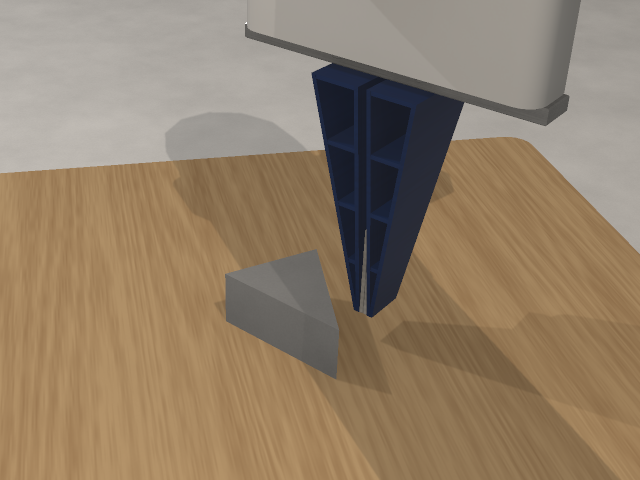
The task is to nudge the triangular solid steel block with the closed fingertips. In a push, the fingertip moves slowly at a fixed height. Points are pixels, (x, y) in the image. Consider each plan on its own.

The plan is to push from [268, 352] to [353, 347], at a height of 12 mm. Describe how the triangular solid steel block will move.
It slides, and turns counterclockwise by about 30° (seen from above).

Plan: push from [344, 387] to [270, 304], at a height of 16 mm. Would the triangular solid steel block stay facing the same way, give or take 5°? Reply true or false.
true
